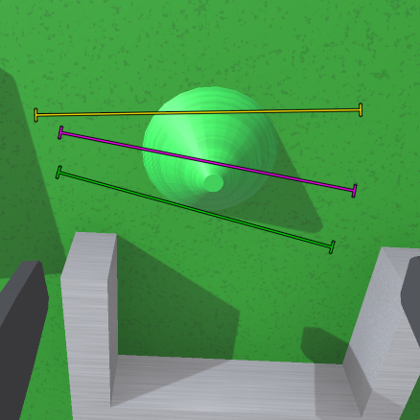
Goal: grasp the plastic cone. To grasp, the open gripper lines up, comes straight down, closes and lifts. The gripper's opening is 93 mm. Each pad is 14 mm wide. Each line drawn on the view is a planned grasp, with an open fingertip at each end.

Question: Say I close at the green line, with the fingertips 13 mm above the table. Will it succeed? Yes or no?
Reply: No
